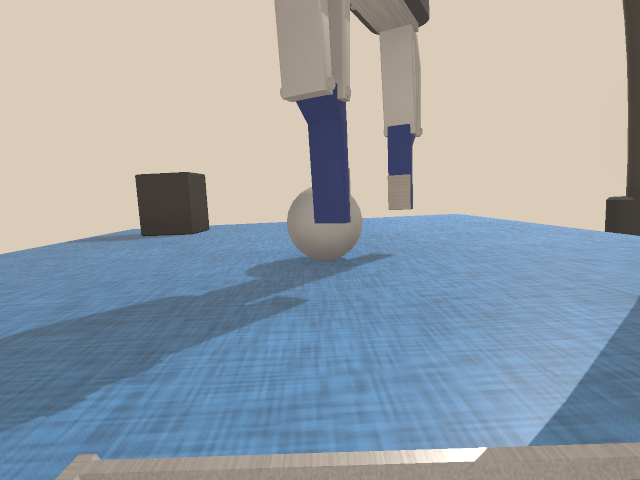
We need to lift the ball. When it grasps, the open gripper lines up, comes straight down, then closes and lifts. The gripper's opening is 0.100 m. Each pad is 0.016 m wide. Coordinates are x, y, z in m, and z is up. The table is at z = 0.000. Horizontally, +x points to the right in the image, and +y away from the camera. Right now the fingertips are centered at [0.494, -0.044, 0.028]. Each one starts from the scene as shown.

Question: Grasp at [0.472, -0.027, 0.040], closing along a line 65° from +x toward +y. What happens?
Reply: It slips out of the fingers as they lift.

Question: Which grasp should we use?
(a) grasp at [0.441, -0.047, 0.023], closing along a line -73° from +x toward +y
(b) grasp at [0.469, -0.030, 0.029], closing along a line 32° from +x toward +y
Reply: (b)

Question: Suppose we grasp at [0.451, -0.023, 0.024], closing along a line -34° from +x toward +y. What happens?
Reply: It's held firmly, and lifts cleanly.

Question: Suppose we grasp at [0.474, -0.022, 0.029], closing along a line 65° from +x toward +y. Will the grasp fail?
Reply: No
